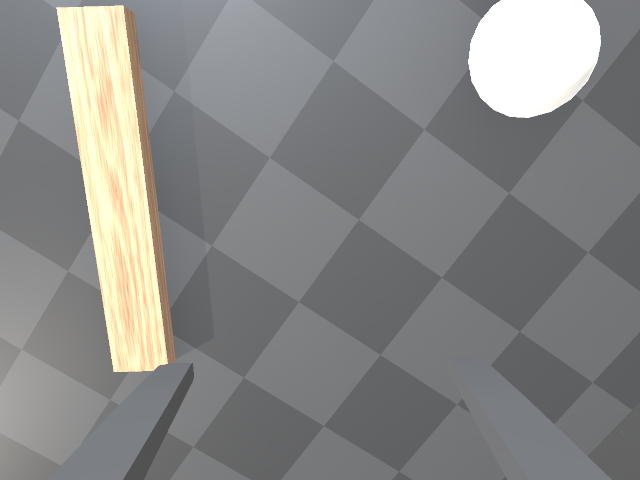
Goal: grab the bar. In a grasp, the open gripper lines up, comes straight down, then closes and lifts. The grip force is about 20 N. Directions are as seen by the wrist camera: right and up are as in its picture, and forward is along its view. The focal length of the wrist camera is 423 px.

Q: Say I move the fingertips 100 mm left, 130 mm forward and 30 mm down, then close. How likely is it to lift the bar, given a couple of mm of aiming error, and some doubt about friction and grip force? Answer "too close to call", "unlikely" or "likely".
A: unlikely
